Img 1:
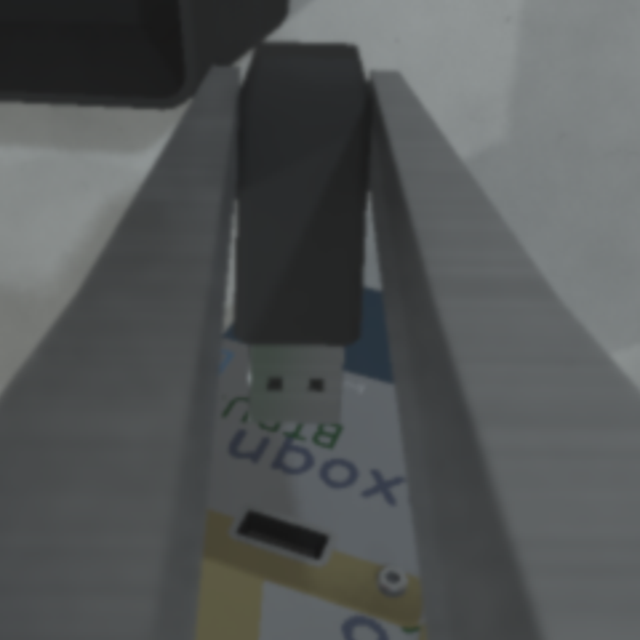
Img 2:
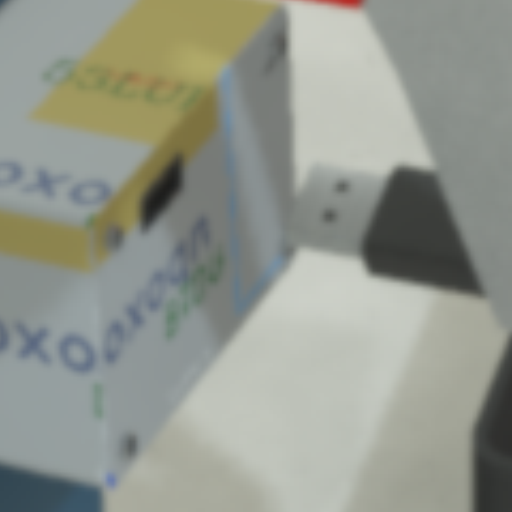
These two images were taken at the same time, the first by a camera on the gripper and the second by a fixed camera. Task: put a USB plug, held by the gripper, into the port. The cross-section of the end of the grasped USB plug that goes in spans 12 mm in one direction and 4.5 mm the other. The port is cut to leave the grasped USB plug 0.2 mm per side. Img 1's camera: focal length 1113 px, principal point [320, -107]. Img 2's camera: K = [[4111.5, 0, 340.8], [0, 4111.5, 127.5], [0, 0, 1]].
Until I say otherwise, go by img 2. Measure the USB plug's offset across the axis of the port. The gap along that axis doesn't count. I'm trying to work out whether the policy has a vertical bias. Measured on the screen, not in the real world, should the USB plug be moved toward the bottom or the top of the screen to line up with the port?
Bottom
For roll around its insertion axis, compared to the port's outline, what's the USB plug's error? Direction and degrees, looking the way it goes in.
Counterclockwise 20°
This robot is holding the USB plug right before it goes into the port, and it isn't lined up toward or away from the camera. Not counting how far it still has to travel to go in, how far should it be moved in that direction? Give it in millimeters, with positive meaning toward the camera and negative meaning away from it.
-3.6 mm
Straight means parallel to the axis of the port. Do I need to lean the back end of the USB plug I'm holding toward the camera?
Yes.
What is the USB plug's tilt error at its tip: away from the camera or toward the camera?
The tip is off by 2° toward the camera.
